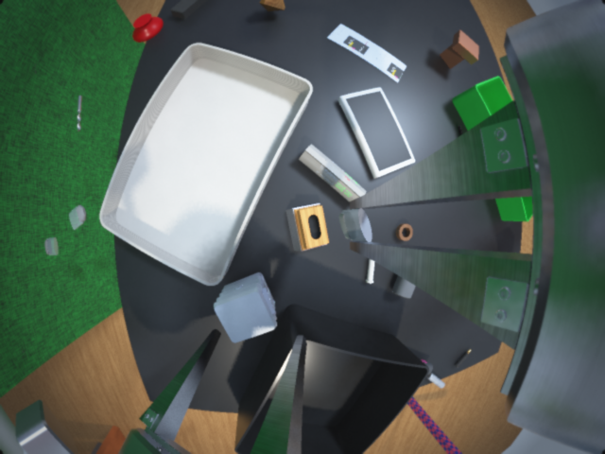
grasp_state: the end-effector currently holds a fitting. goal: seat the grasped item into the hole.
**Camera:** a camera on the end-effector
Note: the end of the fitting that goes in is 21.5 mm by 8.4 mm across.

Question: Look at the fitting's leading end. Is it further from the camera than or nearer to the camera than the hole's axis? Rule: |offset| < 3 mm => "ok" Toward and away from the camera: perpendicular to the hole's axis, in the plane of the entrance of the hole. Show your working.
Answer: Leading end at x=343, y=225, hole at x=314, y=227
Gap along the axis ≈ 48.3 mm
Pushed straight in, it lands at x=316, y=225
Its miss has a component of 2.0 px further from the camera
Scale that way ≈ 0.94 px/mm
Offset = 2.0 / 0.94 = 2.1 mm
Final answer: ok

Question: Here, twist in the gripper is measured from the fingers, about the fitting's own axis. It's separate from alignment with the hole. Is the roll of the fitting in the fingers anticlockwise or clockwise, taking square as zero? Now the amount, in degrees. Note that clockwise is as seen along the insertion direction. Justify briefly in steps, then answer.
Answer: Across its leading end, its midline runs from x=341, y=219 to x=345, y=231
Square in the fingers, that would run from x=343, y=218 to x=343, y=232
So it's rolled about 21° anticlockwise
Final answer: anticlockwise, 21°

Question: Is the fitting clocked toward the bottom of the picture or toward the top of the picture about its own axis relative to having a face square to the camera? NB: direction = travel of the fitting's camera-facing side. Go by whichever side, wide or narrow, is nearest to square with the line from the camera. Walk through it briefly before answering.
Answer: Across its leading end, its midline runs from x=341, y=219 to x=345, y=231
Square to the camera, that would run from x=343, y=218 to x=343, y=232
So it's rolled about 21° toward the bottom of the picture
Final answer: down

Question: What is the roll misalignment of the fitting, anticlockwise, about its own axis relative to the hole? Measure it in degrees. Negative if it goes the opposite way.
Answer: 9
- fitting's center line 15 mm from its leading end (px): x=354, y=225
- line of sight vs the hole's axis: 25°
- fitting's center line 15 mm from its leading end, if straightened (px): x=354, y=225
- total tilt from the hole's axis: 0°
